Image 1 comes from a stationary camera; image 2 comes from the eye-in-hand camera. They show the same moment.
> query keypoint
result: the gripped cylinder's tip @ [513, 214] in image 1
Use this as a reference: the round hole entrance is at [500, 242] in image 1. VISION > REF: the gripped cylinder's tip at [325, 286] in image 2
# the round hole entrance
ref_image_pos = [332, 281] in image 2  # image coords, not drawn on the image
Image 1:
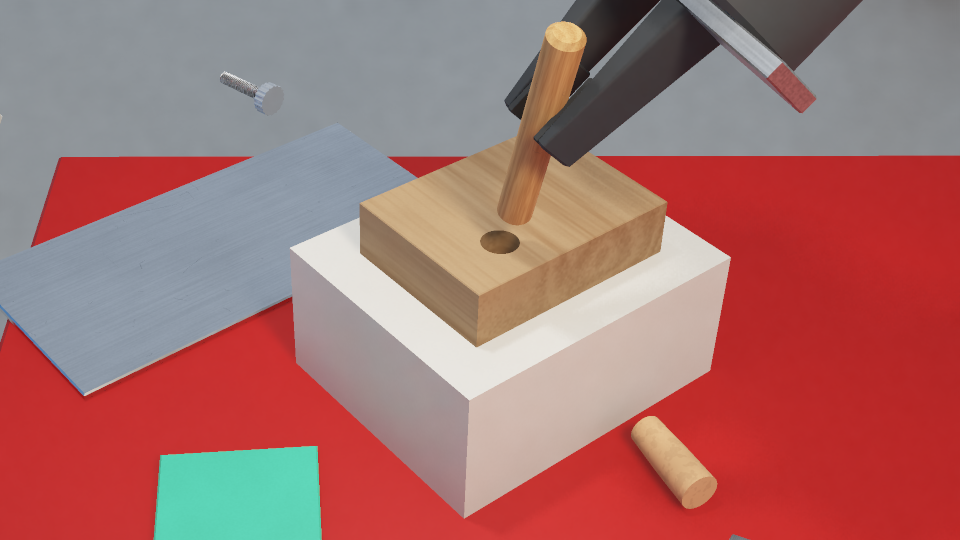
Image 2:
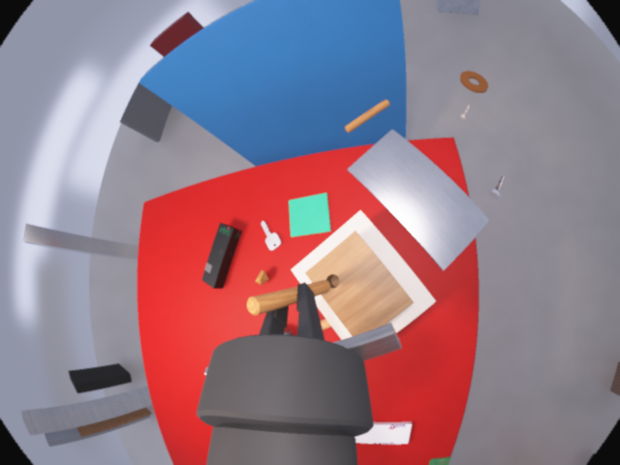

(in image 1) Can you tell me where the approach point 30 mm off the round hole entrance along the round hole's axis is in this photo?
[504, 163]

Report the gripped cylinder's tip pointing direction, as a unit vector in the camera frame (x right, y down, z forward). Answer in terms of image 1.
[-0.16, 0.58, 0.80]

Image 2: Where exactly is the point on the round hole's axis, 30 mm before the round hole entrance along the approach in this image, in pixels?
[323, 282]

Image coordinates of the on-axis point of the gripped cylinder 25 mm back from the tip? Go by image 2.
[307, 291]

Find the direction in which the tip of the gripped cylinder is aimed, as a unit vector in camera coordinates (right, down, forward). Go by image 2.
[0.59, 0.03, 0.80]

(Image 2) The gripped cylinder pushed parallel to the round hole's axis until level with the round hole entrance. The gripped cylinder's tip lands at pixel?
[329, 285]

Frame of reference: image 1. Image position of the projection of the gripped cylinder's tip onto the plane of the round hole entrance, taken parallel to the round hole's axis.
[511, 247]

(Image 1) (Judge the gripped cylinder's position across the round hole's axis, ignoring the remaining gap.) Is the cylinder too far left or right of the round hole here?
right

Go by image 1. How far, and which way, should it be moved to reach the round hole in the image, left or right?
3.8 mm left

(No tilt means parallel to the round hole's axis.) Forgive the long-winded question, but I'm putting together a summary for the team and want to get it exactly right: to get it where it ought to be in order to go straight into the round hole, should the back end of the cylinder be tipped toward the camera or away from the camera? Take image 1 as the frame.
Away

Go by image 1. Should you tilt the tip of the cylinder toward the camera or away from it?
toward

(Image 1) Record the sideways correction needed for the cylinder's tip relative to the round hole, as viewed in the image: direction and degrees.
Right, 7.9°

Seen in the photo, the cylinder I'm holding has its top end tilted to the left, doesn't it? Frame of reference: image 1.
No

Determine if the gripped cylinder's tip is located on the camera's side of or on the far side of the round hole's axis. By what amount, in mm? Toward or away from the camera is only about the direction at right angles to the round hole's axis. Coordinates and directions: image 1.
2.5 mm to the camera's side

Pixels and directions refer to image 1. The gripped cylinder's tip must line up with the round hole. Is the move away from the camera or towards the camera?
away

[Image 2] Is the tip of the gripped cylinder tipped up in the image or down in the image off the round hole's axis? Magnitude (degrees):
6.4 degrees up

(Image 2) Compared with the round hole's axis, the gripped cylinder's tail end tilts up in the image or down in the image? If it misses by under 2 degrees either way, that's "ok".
down
